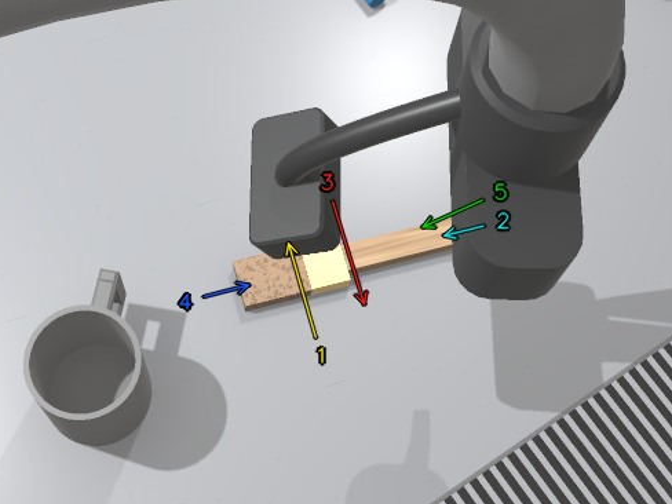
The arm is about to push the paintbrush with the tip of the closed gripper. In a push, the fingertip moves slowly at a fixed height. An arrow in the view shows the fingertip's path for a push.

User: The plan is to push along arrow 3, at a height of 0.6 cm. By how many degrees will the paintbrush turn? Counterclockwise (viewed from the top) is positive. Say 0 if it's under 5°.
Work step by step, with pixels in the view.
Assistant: The push goes from (332, 201) to (364, 303).
In the view, it goes mostly down.
The center of mass is at (338, 261).
The push's line passes right of the center of mass.
Pushing down, right of the center of mass, turns it clockwise.
Answer: -39
